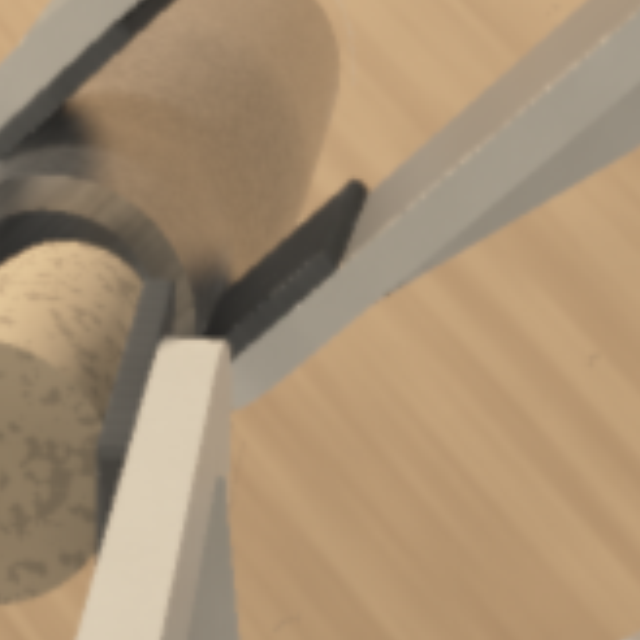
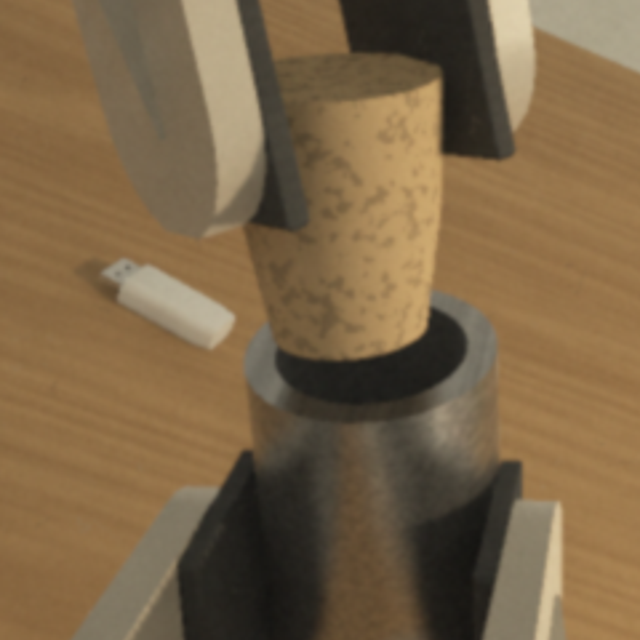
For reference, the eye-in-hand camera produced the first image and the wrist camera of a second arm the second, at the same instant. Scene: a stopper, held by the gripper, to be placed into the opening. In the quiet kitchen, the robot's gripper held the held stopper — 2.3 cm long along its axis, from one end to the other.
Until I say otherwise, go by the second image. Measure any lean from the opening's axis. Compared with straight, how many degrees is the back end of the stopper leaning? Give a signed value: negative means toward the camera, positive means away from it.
+9°

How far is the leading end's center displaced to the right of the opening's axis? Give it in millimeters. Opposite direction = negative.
-1.8

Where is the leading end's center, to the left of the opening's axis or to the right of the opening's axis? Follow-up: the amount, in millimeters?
Left, 1.8 mm

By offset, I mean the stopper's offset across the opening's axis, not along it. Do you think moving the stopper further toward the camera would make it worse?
Yes

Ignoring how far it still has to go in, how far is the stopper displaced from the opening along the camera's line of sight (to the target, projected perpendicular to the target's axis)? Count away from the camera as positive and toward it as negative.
-2.0 mm
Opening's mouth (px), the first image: x=46, y=323
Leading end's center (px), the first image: x=71, y=328
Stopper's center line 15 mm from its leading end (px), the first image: x=12, y=417
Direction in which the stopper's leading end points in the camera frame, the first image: [0.11, -0.17, 0.98]
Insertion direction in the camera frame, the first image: [0.03, -0.05, 1.00]
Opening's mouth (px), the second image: x=372, y=348
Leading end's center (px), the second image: x=350, y=327
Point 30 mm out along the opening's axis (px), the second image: x=352, y=39
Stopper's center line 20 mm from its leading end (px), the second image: x=335, y=108
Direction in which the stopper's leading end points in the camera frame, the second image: [0.00, 0.96, 0.28]
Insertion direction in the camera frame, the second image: [-0.03, 0.91, 0.42]
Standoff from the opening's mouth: 3.8 mm
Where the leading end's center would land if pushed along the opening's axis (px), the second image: x=353, y=362
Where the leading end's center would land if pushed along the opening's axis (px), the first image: x=80, y=314
